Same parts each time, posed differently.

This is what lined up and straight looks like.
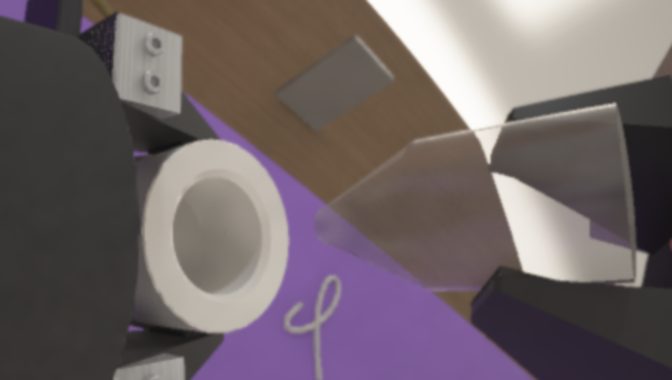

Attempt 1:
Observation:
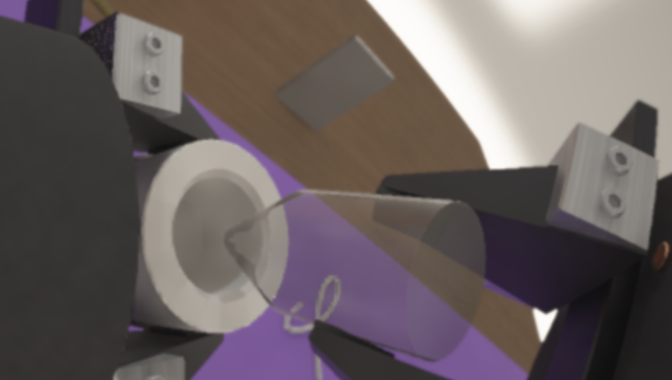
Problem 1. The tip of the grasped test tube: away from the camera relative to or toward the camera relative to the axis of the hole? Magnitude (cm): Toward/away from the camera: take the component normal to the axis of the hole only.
away, 0.17 cm

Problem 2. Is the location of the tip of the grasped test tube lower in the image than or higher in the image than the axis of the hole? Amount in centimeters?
lower, 0.12 cm

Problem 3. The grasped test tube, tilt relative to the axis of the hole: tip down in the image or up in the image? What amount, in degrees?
up, 10.0 degrees

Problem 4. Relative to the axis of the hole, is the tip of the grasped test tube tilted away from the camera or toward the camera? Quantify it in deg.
away, 6.6 degrees

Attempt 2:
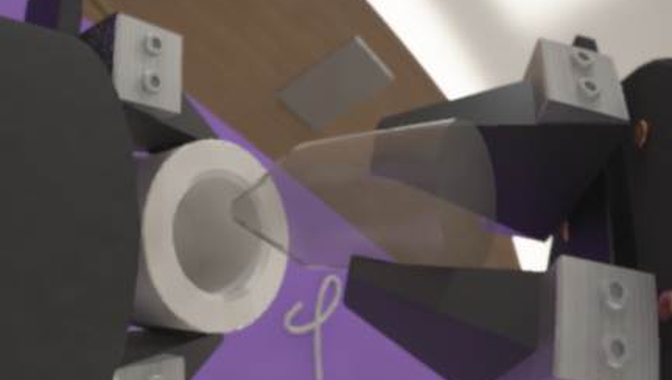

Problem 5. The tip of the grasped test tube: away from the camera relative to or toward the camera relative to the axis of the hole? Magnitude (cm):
away, 0.33 cm

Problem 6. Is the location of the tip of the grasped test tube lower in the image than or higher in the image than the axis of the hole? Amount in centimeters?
higher, 0.52 cm

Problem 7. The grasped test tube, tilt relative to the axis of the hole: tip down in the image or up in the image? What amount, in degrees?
up, 3.0 degrees

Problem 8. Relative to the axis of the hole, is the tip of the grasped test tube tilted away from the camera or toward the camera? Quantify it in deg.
away, 2.5 degrees

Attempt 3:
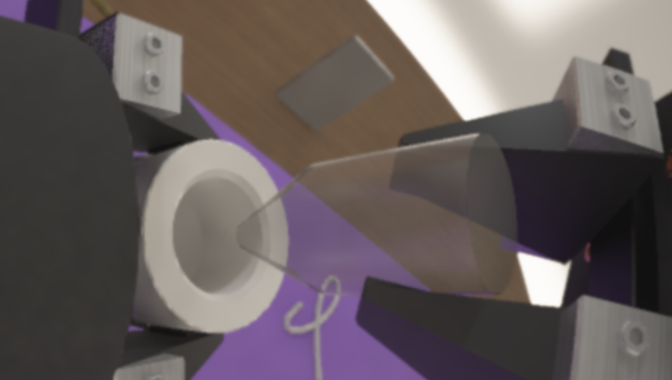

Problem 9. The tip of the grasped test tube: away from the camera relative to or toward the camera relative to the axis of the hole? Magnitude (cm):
0.00 cm

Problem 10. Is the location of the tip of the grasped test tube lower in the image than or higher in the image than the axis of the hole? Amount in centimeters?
lower, 0.05 cm

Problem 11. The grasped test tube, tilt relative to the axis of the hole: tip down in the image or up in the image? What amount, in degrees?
up, 0.3 degrees

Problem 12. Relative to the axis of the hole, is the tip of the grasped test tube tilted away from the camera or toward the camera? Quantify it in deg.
away, 0.2 degrees

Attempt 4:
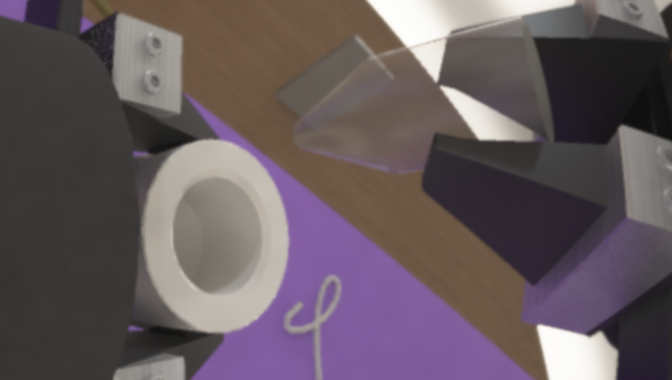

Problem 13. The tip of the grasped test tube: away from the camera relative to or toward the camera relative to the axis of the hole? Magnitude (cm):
away, 1.64 cm

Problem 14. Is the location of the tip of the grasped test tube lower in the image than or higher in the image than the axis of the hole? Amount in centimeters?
higher, 1.92 cm

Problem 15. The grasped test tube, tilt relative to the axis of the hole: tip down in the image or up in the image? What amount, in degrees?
down, 0.4 degrees

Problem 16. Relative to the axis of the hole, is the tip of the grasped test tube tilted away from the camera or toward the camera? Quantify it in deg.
toward, 4.9 degrees

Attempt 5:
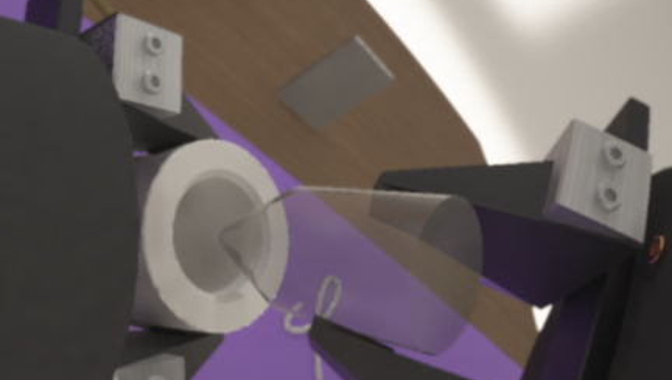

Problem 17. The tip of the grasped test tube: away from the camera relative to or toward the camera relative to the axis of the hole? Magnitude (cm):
away, 0.09 cm

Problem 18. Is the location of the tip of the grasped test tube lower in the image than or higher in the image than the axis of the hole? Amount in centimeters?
lower, 0.06 cm

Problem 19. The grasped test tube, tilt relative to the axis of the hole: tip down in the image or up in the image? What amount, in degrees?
up, 9.7 degrees

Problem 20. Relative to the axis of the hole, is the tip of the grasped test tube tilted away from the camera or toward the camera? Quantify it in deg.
away, 5.2 degrees

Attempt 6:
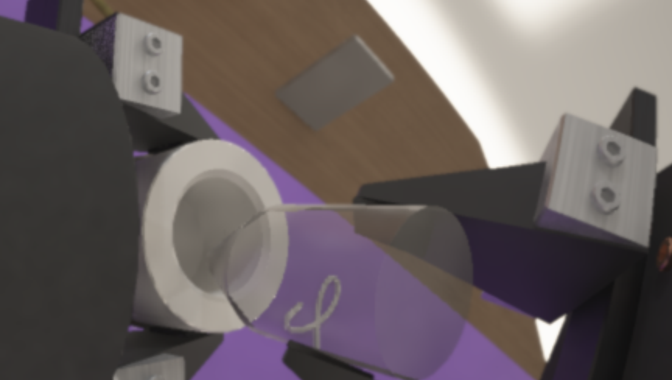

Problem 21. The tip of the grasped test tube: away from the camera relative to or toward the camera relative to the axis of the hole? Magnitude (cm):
toward, 0.37 cm

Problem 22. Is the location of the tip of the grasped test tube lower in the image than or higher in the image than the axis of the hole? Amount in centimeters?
lower, 0.54 cm

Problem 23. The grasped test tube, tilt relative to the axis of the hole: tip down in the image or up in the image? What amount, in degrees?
up, 6.5 degrees

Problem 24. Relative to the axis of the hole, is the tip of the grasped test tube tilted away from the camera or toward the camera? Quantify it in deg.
away, 8.7 degrees

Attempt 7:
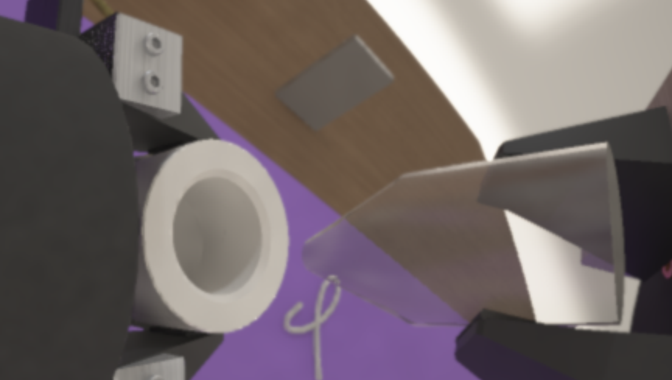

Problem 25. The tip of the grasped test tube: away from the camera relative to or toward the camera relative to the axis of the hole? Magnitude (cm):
toward, 0.17 cm

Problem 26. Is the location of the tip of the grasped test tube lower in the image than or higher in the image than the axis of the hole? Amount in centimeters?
lower, 0.54 cm

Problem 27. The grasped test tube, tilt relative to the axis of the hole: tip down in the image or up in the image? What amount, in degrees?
0.0 degrees

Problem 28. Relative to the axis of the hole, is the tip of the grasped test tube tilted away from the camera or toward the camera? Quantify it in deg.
0.0 degrees
